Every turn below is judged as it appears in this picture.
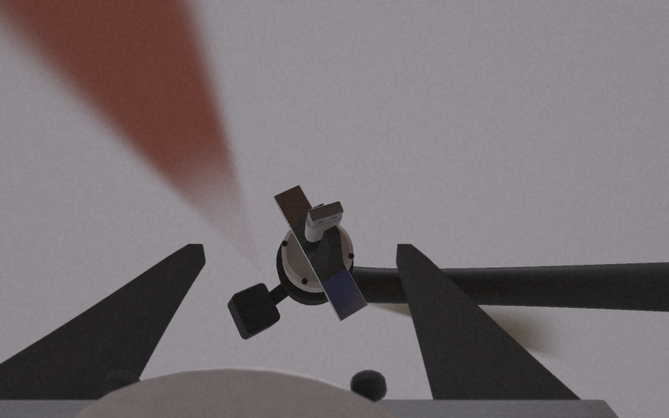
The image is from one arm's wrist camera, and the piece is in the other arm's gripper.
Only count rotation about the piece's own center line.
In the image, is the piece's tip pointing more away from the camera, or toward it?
Toward
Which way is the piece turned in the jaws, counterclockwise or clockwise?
Clockwise
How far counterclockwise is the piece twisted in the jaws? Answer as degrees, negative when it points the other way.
-9
